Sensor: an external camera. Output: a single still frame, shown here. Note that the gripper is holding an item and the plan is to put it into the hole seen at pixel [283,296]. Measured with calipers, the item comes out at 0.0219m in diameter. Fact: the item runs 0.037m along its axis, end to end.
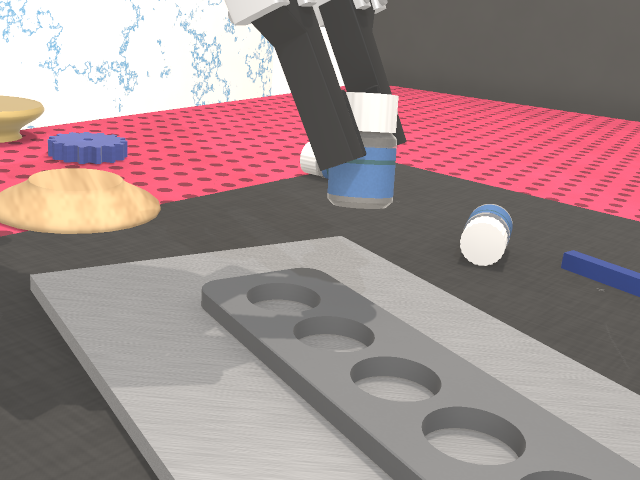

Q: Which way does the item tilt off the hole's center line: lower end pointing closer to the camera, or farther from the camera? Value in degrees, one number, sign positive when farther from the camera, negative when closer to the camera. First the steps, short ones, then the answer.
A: If it were straight, the item would be seen about 75° from end-on
It's seen about 84° from end-on
Its back end leans 84 - 75 = 9° farther from the camera, so its lower end points closer to the camera
So: -9
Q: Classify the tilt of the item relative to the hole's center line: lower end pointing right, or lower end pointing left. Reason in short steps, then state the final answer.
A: Lower end at [359, 205]
30 mm back along its center line: [365, 115]
If it were straight, that would be at [368, 116]
The difference has a component of 2.8 px left
At about 3.07 px/mm, that's 2.8 / 3.07 = 0.9 mm
Its back end leans asin(0.9 / 30) = 2° that way, so its lower end points right
So: right
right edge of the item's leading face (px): [386, 207]
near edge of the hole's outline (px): [280, 311]
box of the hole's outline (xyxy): [246, 282, 320, 312]
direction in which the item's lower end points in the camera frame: [-0.06, 0.99, 0.15]
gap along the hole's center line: 34.7 mm
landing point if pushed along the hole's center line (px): [349, 301]
